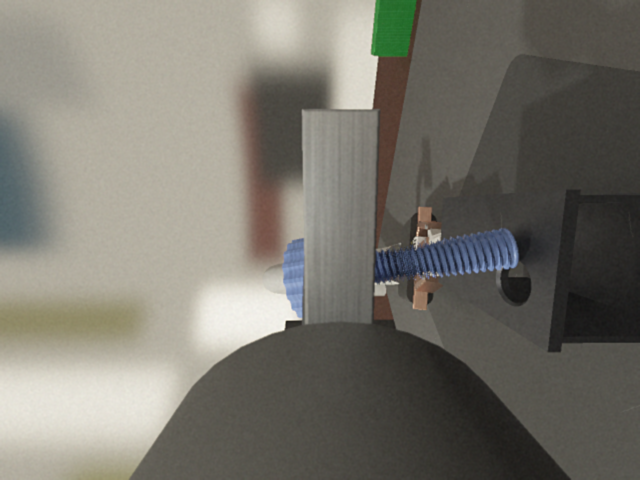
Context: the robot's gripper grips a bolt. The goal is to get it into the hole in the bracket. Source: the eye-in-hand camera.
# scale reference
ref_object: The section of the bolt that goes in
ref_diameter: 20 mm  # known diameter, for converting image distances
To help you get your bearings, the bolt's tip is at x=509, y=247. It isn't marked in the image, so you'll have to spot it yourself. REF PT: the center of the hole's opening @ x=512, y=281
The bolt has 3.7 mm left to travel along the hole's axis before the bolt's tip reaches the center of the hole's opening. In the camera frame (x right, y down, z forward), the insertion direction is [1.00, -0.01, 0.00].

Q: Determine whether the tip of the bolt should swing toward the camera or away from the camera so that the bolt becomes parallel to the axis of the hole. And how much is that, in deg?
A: away, 19°

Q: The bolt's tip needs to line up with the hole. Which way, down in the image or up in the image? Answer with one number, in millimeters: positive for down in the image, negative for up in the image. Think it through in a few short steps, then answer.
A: Tip at x=509, y=247, hole at x=512, y=281
Gap along the axis ≈ 3.7 mm
Pushed straight in, it lands at x=517, y=247
Its miss has a component of 34.1 px up in the image
Scale that way ≈ 2.06 px/mm
Offset = 34.1 / 2.06 = 16.6 mm
Answer: 16.6

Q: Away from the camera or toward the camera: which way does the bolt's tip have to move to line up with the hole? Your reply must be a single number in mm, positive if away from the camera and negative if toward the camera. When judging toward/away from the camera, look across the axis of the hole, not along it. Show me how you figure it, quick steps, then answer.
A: Tip at x=509, y=247, hole at x=512, y=281
Gap along the axis ≈ 3.7 mm
Pushed straight in, it lands at x=517, y=247
Its miss has a component of 8.0 px toward the camera
Scale that way ≈ 1.51 px/mm
Offset = 8.0 / 1.51 = 5.3 mm
Answer: 5.3

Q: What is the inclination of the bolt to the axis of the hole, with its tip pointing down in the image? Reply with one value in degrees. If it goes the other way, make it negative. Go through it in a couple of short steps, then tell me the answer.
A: Tip at x=509, y=247
50 mm back along its center line: x=402, y=263
If it were straight, that would be at x=406, y=248
The difference has a component of 14.1 px down in the image
At about 1.97 px/mm, that's 14.1 / 1.97 = 7.2 mm
Its rear end leans asin(7.2 / 50) = 8° that way, so its tip points up in the image
Answer: -8
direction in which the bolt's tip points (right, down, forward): [0.93, -0.18, -0.31]
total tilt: 21°
